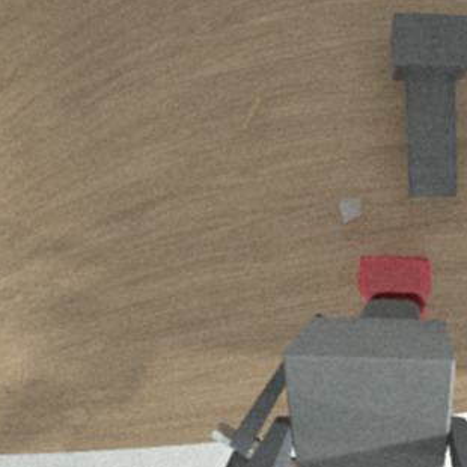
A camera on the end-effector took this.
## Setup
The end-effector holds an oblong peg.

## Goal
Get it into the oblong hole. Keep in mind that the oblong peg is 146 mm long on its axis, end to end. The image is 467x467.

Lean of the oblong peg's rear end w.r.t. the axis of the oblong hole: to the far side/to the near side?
near side
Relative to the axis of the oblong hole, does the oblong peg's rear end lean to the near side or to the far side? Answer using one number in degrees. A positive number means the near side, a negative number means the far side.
6
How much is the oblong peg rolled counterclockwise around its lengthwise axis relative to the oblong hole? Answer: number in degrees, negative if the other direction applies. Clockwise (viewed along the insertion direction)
2
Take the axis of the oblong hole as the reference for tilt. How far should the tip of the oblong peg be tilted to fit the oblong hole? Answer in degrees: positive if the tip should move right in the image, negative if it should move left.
-5°
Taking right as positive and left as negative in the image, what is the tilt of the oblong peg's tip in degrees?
5°
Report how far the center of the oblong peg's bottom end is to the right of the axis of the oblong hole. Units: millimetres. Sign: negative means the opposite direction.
-4.5
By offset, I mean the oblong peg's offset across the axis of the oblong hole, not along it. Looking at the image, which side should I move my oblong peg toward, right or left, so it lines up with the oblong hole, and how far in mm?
Right, 4.5 mm
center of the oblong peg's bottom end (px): (391, 313)
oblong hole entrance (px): (396, 305)
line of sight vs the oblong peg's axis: 16°
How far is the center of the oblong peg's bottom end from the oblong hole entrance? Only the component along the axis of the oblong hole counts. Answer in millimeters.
Can't tell exactly from this far: probably 0 to 27 mm. A closer look would help.
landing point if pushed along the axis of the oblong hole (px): (390, 305)
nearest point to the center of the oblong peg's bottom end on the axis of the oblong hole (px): (397, 313)
